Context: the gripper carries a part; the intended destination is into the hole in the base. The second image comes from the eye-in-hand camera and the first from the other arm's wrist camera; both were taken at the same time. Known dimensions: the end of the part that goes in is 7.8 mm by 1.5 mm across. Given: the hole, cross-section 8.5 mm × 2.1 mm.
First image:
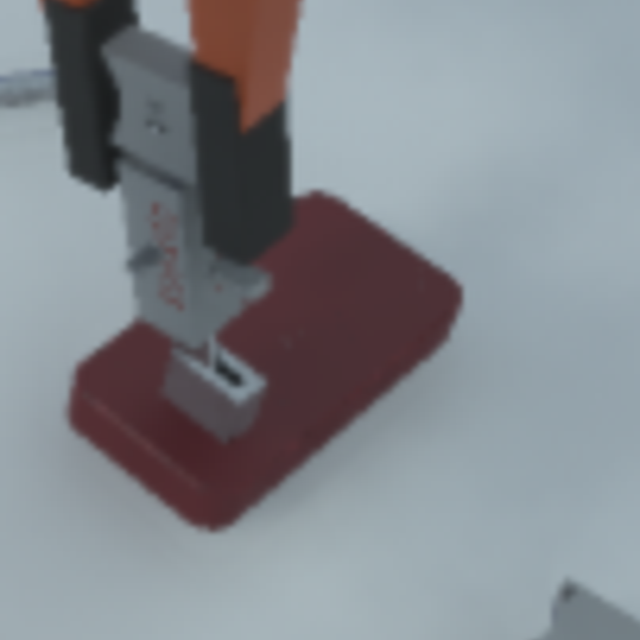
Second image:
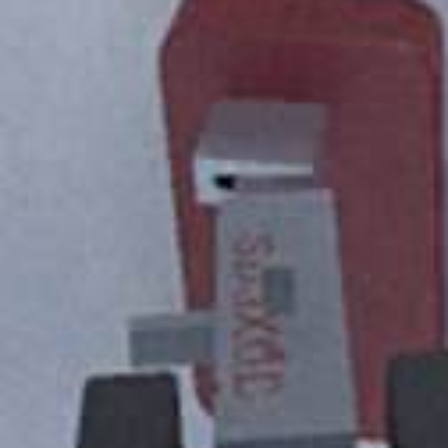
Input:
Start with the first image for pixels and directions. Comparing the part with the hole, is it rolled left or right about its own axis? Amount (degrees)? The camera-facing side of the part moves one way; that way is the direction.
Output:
1 degree left

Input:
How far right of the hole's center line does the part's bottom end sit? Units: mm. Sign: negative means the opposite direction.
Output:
-3.4

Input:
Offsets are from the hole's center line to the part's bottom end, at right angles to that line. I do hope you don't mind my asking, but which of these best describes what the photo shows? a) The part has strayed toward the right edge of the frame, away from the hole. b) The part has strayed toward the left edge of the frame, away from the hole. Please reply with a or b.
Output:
b

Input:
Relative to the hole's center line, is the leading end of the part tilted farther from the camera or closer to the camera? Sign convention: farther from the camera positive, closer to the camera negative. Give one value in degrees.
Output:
-2

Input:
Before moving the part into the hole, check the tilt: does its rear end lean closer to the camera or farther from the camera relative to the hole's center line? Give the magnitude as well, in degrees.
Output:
2 degrees farther

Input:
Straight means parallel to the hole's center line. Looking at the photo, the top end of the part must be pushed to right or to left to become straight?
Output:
right

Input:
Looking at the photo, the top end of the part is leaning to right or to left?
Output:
left

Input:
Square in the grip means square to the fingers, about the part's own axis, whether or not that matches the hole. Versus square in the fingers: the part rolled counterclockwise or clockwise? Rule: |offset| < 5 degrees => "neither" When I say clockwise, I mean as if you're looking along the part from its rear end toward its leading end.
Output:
neither
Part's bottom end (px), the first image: [195, 355]
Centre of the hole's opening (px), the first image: [218, 366]
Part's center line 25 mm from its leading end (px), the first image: [181, 217]
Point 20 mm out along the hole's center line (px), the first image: [247, 268]
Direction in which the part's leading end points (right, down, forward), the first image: [0.20, 0.69, 0.69]
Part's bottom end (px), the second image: [274, 181]
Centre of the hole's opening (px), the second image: [254, 184]
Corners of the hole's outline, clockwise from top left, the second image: [212, 173], [295, 179], [296, 196], [214, 190]
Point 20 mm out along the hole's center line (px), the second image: [203, 350]
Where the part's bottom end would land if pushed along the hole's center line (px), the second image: [278, 167]
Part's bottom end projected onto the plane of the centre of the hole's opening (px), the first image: [193, 364]
